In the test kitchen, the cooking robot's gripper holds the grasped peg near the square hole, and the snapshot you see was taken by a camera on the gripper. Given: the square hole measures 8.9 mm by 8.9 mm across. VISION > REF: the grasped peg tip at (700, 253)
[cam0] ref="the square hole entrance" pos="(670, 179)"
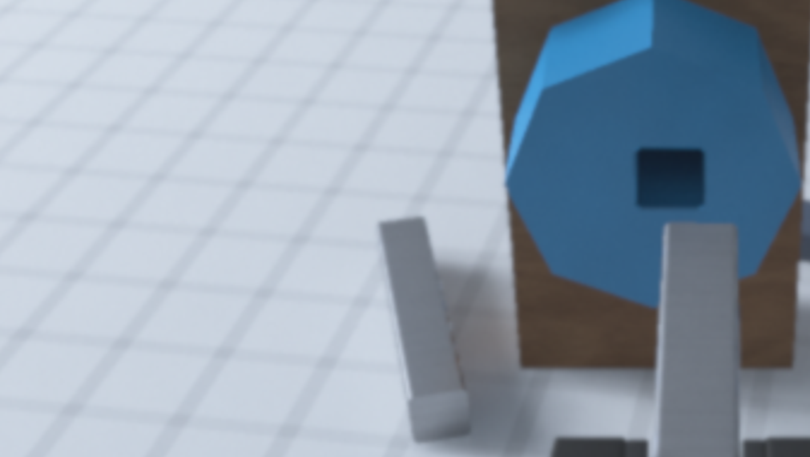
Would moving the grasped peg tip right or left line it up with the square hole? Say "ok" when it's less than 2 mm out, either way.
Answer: Left

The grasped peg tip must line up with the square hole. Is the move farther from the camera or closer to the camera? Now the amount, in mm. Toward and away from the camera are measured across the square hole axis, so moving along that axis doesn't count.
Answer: 0.3 mm farther

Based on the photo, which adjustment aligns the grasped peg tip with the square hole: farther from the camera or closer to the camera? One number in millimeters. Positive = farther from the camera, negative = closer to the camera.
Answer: 0.3

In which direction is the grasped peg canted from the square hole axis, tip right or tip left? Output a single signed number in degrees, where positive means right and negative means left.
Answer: 1.4

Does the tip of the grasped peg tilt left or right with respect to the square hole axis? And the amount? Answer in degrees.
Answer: 1.4 degrees right

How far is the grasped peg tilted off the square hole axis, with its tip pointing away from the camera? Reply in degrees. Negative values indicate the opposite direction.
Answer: -2.1

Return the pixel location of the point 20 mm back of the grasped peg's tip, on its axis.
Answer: (698, 358)

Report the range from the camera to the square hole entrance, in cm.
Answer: 19.2 cm

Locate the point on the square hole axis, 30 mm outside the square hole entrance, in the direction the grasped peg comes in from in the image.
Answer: (669, 311)

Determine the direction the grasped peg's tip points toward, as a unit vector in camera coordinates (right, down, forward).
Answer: [0.02, -0.63, 0.78]

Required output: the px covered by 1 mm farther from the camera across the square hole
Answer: 6.7

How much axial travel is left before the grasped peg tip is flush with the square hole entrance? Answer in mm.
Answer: 18.4 mm

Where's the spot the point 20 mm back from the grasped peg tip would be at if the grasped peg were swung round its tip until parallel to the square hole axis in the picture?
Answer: (703, 352)

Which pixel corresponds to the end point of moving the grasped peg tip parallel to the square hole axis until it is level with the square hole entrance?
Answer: (698, 176)

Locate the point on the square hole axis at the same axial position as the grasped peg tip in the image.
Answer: (669, 256)

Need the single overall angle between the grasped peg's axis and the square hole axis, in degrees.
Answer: 2.5
